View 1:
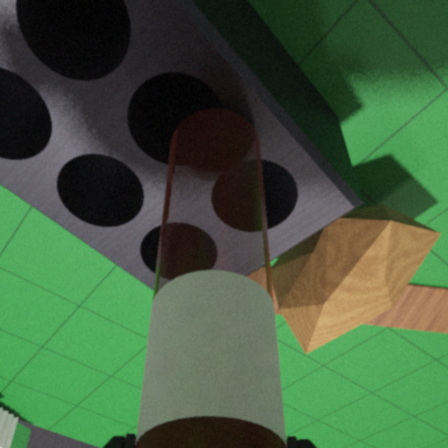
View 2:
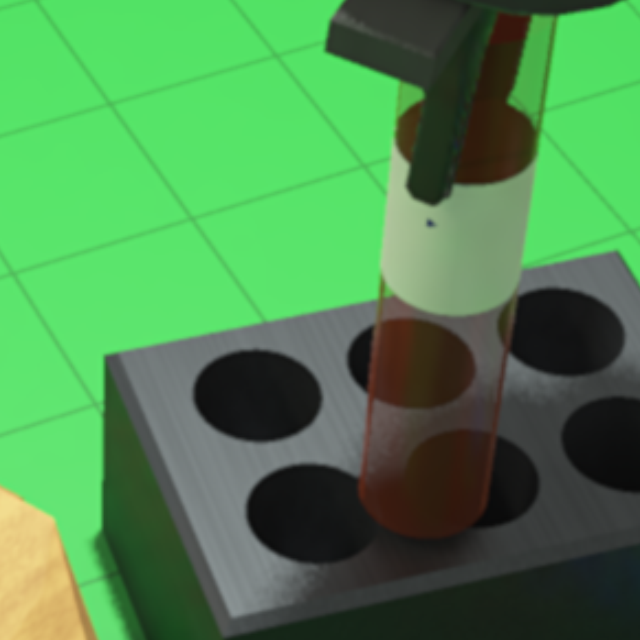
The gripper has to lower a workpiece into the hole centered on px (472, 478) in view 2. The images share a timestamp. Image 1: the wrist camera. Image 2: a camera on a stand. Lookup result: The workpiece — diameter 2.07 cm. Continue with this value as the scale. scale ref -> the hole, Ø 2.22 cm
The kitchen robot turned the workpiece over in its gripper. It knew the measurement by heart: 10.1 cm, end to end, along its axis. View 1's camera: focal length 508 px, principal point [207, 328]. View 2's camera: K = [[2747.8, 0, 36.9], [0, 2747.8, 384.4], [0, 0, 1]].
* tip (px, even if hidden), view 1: [215, 149]
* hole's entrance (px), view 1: [176, 122]
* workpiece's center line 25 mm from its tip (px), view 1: [214, 218]
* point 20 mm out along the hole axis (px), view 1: [170, 172]
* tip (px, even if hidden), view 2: [422, 494]
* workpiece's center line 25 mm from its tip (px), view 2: [435, 386]
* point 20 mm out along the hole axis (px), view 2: [485, 393]
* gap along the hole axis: 2.0 mm
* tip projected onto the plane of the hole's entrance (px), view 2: [421, 502]
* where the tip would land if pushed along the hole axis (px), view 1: [215, 144]
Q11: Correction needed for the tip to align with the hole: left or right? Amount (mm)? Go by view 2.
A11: 7.6 mm right
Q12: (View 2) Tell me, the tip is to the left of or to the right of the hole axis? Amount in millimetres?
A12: 7.6 mm left
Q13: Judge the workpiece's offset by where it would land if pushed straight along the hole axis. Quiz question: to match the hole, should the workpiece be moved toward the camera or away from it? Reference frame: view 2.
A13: Away from it
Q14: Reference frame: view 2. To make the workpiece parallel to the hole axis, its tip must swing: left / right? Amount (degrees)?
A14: 1 degree left
